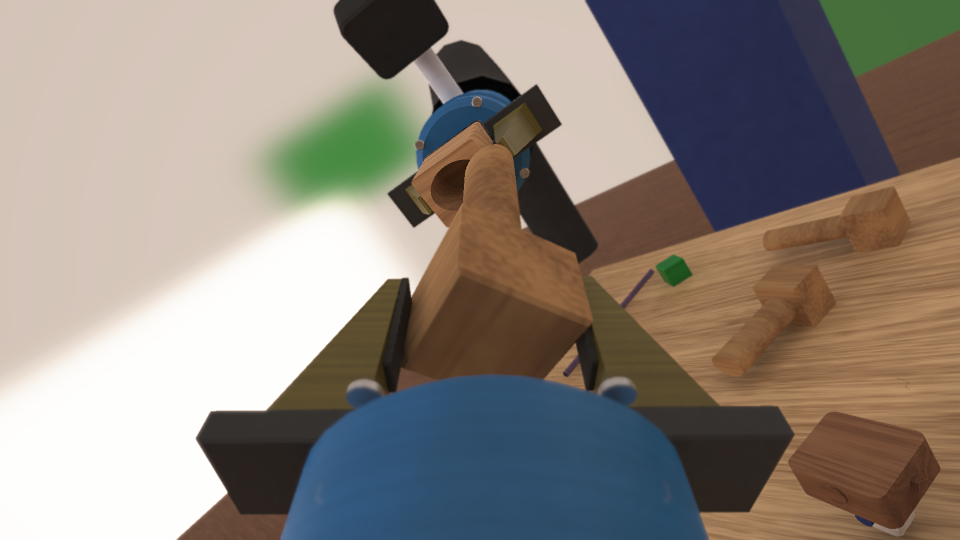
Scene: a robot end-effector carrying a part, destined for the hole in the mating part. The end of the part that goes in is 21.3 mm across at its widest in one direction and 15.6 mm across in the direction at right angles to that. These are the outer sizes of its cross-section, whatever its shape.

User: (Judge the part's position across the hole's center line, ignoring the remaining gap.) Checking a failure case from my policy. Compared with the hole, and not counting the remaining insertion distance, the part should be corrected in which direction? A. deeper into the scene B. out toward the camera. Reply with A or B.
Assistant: A
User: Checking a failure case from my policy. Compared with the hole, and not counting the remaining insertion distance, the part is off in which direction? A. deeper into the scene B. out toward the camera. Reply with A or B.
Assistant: B
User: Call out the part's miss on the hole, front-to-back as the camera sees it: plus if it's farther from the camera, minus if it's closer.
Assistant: -12.5 mm
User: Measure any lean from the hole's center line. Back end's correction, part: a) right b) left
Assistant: b
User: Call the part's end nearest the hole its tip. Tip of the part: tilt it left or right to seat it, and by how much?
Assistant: Right by 5°
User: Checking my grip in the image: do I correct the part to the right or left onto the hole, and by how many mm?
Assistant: Left, 9.1 mm
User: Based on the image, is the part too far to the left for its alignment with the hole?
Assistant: No
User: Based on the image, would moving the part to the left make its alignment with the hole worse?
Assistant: No
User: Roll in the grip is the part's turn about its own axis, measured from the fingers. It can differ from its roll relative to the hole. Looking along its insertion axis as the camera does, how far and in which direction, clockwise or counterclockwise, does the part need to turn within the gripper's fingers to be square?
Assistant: It needs to turn 28° counterclockwise in the fingers.
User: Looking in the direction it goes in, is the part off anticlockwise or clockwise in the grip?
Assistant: clockwise
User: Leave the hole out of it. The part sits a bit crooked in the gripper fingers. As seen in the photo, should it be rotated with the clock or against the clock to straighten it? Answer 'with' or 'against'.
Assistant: against
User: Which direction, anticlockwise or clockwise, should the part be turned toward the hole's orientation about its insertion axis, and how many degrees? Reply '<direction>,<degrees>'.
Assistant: clockwise,27
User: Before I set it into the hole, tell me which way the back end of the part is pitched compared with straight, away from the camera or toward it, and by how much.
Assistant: Away from the camera by 5°
